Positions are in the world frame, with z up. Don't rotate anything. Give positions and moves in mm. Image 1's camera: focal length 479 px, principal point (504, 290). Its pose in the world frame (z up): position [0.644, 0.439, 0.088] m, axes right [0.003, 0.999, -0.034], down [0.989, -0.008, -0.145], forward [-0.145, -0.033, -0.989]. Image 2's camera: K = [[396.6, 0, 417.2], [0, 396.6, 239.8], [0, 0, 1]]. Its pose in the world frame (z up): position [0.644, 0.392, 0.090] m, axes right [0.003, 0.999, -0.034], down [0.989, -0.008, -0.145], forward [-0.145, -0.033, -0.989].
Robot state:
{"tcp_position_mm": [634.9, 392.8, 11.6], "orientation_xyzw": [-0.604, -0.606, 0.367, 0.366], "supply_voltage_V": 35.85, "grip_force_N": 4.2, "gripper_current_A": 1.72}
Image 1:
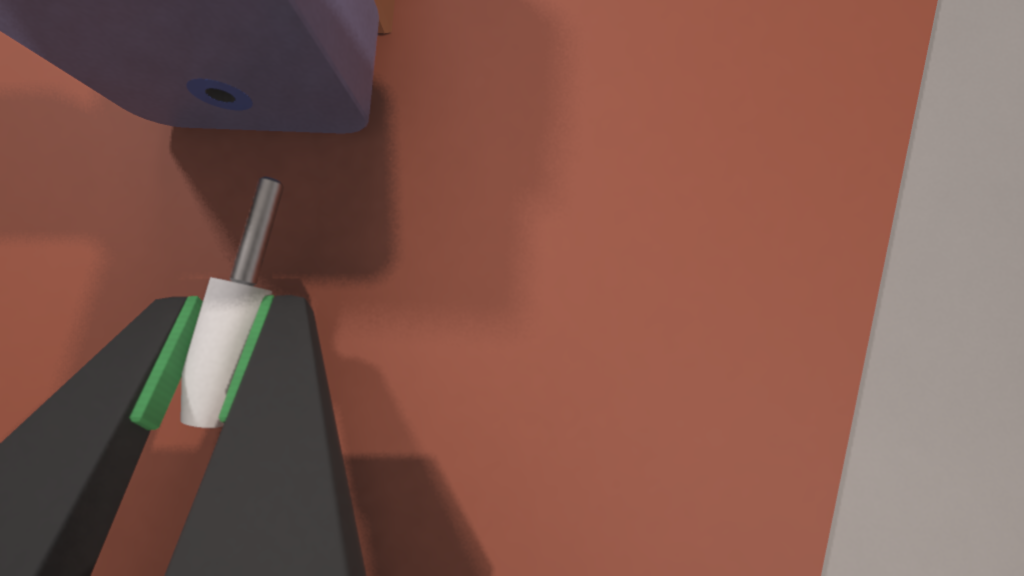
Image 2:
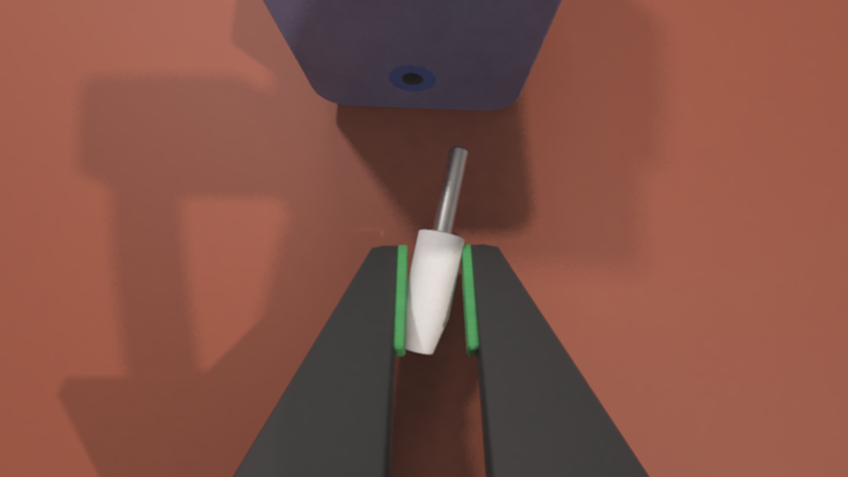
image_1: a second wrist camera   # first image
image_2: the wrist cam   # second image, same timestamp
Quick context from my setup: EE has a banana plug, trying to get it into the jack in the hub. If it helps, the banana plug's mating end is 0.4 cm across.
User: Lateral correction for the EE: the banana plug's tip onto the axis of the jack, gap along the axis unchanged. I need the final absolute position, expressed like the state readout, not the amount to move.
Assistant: [634.3, 382.5, 12.5]
